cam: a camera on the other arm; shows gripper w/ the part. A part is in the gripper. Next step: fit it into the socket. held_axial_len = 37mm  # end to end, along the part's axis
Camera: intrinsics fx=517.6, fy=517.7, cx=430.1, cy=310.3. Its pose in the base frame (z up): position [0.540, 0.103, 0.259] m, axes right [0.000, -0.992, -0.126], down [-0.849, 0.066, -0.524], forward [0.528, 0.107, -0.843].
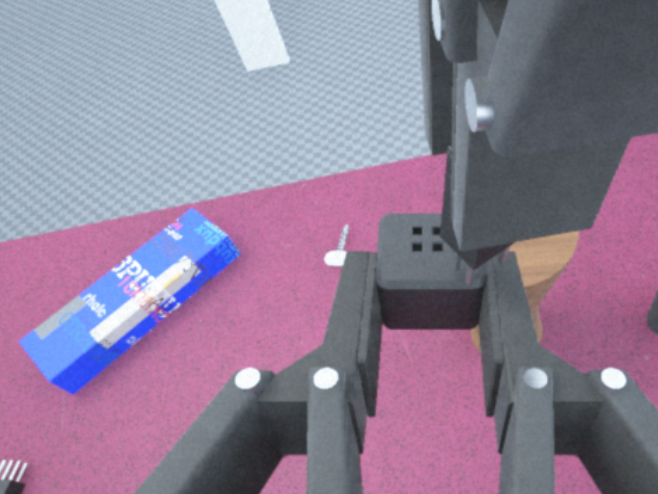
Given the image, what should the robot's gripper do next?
Tilt the part's rear end 2° left, pivoting on its tip. Turn it 39° clockwise, as seen from its rear end. Move the part 10.3 mm left and 7.8 mm away from the camera. Then push it straight in.
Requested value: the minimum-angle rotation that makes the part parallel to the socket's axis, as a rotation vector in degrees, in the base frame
[-2, 1, 0]
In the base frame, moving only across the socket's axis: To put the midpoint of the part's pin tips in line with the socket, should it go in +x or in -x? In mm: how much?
+x, 8.7 mm
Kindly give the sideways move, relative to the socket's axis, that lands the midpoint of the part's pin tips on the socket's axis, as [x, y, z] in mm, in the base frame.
[8.7, 9.5, 1.3]
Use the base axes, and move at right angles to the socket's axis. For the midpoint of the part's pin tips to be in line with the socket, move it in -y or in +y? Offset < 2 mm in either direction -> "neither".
+y
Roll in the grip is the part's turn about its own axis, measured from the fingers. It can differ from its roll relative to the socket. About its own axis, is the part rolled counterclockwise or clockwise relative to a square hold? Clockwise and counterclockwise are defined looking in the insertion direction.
counterclockwise
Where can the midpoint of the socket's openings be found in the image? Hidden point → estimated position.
(437, 238)
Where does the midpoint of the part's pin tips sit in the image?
(478, 264)
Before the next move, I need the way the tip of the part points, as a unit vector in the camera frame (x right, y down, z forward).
[-0.04, 0.49, 0.87]
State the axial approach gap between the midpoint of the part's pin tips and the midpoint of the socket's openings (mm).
1.0 mm
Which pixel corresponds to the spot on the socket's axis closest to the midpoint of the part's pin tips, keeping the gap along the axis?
(437, 235)
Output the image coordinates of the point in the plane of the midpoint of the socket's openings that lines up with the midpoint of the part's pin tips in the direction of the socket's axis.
(478, 267)
